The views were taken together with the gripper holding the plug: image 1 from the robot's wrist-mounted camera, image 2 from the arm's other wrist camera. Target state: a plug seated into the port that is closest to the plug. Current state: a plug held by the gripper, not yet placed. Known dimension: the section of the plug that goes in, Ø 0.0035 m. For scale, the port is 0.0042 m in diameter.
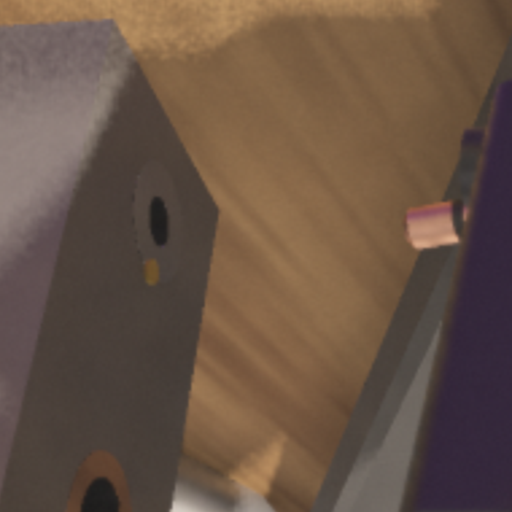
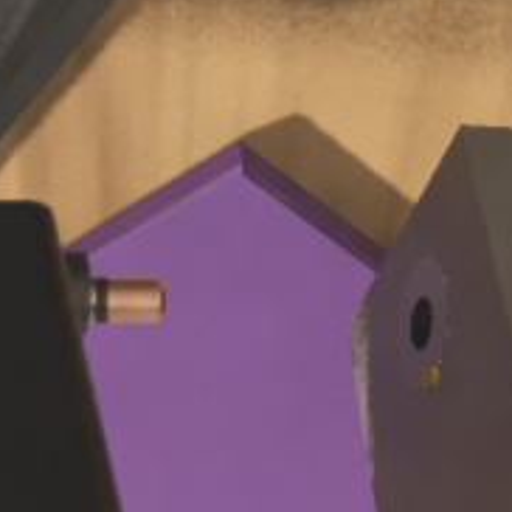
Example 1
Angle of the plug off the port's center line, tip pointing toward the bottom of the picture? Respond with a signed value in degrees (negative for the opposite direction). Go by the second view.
-4
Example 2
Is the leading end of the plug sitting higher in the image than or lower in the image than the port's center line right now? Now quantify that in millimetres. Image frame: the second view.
0 mm
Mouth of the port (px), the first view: [158, 221]
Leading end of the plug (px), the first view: [408, 229]
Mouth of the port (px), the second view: [421, 323]
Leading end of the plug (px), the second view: [165, 300]
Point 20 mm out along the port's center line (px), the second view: [156, 304]
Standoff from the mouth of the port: 20 mm
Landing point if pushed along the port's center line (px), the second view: [434, 319]
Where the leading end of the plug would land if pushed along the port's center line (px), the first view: [165, 246]
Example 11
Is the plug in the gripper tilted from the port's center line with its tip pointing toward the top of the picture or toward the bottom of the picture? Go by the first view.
Down
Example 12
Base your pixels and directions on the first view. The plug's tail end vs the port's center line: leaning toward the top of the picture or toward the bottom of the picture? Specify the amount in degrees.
6° up
